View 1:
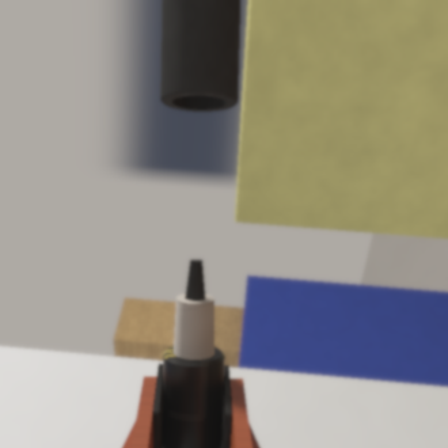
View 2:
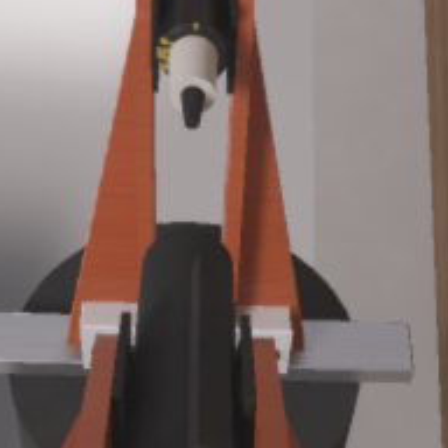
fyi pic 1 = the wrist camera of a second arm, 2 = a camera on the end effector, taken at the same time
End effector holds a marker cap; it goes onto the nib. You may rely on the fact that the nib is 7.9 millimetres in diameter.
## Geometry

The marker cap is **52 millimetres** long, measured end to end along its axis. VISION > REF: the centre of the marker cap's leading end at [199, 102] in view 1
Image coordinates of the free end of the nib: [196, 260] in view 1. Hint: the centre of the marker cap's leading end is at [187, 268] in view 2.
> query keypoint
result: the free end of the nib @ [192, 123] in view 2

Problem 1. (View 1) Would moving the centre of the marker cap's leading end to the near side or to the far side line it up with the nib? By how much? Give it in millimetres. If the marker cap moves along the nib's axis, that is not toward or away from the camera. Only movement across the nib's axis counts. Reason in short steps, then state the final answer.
View 1: leading end at [199, 102], nib at [196, 260]
View 2: leading end at [187, 268], nib at [192, 123]
Let g be the gap along the axis, d the offset away from view 1's camera, and s the offset to the right in view 1
s ≈ -0.1 mm
In view 1 it looks 25.6 mm out along the axis: 0.97 g + 0.23 d = 25.6
In view 2 it looks 20.0 mm out along the axis: 0.6 g - 0.8 d = 20.0
Solving: g = 27.4 mm, d = -4.4 mm
Answer: 4.4 mm to the far side
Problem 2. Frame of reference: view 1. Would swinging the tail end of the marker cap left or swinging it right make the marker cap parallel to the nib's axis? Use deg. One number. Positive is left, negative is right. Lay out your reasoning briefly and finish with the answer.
Leading end at [199, 102]
10 mm back along its center line: [200, 39]
If it were straight, that would be at [200, 36]
The difference has a component of 0.1 px left
At about 6.23 px/mm, that's 0.1 / 6.23 = 0.0 mm
Its tail end leans asin(0.0 / 10) = 0° that way
Answer: 0
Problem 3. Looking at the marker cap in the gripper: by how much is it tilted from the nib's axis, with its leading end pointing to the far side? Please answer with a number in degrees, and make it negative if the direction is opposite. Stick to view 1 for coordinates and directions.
-15
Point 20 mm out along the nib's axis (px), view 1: [199, 147]
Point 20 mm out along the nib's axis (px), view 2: [189, 210]
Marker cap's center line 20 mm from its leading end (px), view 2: [185, 347]
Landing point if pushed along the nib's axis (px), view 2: [190, 146]
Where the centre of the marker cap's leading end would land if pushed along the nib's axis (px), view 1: [195, 266]
